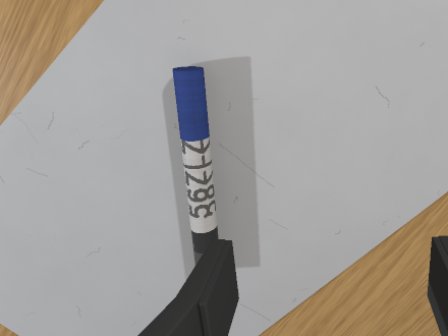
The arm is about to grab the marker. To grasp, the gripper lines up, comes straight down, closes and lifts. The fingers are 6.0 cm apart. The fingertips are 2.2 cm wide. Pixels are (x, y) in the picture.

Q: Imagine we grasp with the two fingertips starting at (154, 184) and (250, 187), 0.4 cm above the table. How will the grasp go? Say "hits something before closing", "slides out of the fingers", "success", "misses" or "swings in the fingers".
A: success
